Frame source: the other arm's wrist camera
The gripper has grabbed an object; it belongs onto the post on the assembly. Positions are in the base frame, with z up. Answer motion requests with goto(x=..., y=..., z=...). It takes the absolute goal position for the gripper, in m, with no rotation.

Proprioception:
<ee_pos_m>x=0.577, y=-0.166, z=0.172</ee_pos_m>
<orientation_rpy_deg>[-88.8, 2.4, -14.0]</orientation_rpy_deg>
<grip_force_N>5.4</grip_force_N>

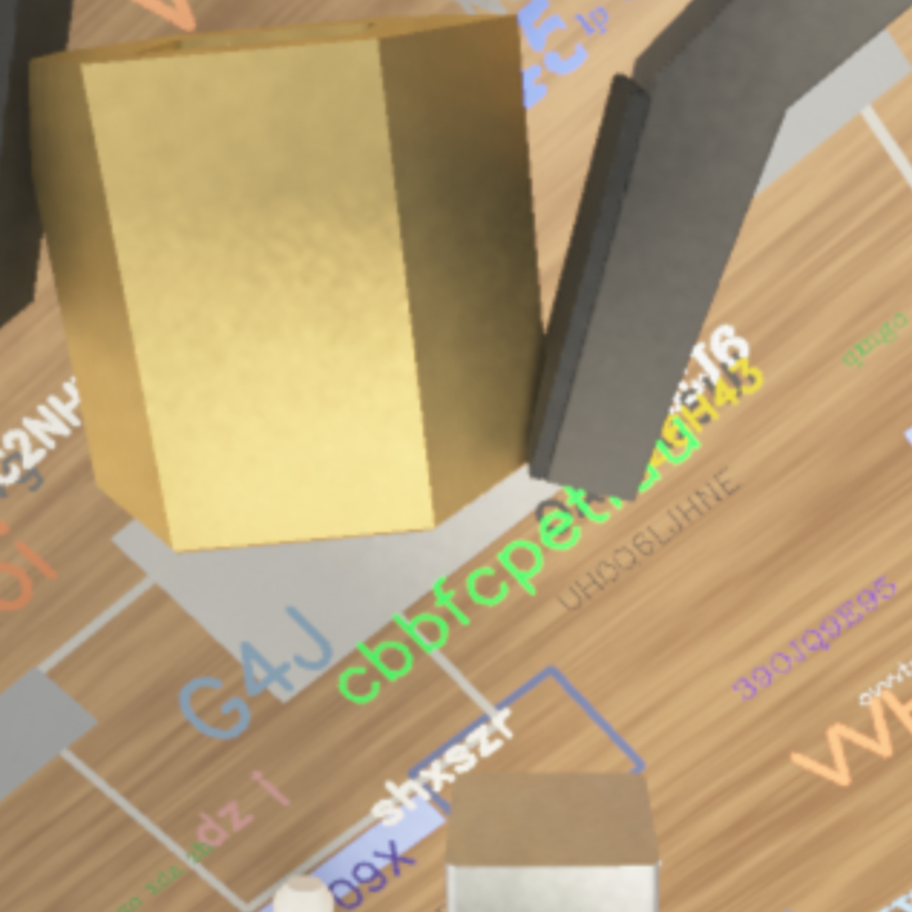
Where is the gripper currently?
x=0.577, y=-0.166, z=0.172
